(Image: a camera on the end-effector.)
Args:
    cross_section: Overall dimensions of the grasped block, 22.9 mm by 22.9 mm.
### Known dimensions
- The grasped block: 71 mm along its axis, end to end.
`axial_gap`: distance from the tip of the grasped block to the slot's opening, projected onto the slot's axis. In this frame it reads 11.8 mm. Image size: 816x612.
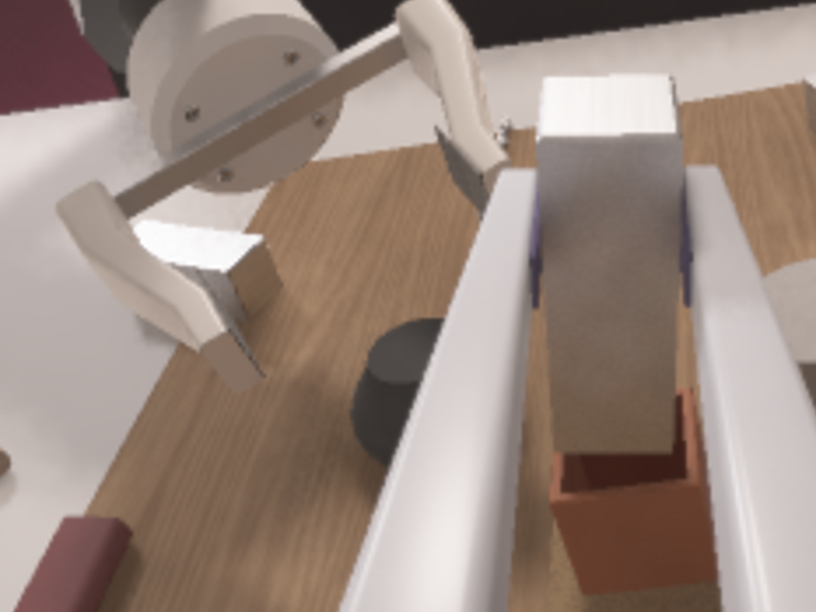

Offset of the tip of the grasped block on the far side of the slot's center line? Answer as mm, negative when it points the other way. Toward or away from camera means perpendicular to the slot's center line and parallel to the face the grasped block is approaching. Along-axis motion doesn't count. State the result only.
-3.9
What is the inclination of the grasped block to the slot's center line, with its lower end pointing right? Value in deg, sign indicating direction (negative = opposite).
-10
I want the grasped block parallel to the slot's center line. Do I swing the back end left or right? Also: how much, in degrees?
Left, 10°
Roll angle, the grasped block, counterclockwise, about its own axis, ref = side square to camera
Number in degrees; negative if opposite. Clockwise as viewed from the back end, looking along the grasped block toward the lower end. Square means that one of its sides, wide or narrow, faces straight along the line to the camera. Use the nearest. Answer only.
0
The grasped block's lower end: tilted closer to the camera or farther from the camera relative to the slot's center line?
Farther
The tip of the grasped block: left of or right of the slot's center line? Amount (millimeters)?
Left, 0.7 mm
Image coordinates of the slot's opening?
[623, 442]
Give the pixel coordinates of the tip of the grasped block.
[612, 416]
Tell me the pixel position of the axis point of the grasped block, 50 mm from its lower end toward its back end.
[610, 211]
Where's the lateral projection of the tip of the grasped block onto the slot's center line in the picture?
[613, 402]
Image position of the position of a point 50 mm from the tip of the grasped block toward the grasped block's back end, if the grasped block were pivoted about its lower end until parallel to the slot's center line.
[558, 211]
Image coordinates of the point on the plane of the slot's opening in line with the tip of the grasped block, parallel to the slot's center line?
[623, 455]
